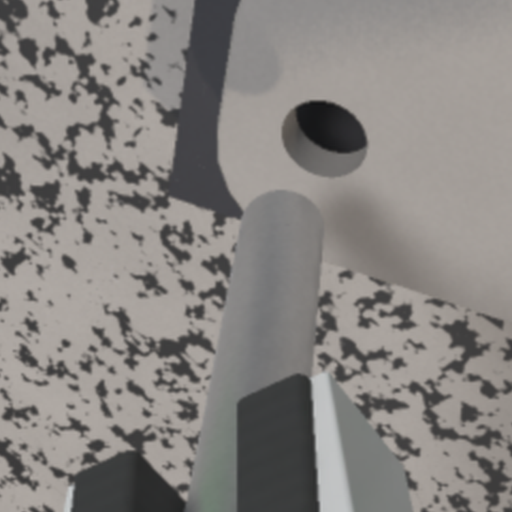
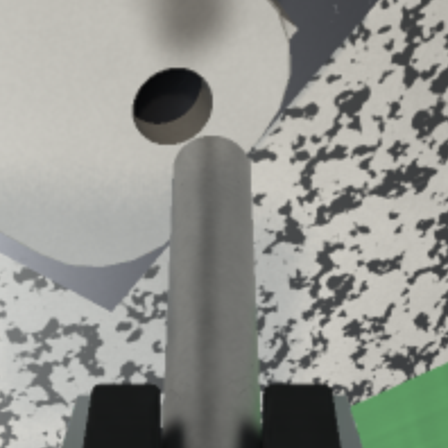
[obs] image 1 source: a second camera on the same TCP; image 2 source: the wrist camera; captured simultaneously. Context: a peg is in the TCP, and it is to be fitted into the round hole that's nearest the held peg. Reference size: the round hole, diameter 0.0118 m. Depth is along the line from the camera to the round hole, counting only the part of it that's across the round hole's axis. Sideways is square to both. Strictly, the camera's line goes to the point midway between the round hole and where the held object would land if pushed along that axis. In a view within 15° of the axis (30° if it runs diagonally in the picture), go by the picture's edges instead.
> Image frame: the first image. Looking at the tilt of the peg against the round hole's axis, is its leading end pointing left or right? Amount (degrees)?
9° left
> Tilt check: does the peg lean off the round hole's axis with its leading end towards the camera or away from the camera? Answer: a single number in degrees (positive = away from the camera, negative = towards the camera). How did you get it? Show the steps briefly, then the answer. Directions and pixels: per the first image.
Leading end at (282, 227)
30 mm back along its center line: (263, 363)
If it were straight, that would be at (198, 386)
The difference has a component of 43.5 px towards the camera
At about 6.75 px/mm, that's 43.5 / 6.75 = 6.4 mm
Its rear end leans asin(6.4 / 30) = 12° that way, so its leading end points away from the camera
=> 12
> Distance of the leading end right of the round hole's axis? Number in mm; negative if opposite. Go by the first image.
0.6
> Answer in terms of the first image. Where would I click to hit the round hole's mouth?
(324, 139)
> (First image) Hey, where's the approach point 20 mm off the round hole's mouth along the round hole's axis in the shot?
(278, 224)
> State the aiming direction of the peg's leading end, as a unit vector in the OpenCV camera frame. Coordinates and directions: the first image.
[0.09, -0.51, 0.85]
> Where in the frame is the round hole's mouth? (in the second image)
(172, 107)
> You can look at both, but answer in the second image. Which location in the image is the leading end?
(211, 170)
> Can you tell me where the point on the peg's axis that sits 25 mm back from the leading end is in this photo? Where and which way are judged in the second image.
(211, 285)
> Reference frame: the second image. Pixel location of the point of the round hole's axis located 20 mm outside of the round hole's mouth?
(210, 181)
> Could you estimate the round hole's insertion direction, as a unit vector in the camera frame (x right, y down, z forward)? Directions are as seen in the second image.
[-0.27, -0.70, 0.66]
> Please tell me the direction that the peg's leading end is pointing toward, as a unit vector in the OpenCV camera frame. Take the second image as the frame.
[0.00, -0.72, 0.69]
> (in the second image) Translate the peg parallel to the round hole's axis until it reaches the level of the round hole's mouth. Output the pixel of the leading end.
(175, 100)
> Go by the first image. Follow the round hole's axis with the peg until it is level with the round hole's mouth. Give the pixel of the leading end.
(325, 146)
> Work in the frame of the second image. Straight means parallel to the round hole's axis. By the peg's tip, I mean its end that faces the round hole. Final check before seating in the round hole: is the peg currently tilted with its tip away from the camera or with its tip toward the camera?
It is tilted with its tip 7° away from the camera.
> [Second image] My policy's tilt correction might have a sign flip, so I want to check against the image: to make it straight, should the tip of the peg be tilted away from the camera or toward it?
The tip should be tilted toward the camera.
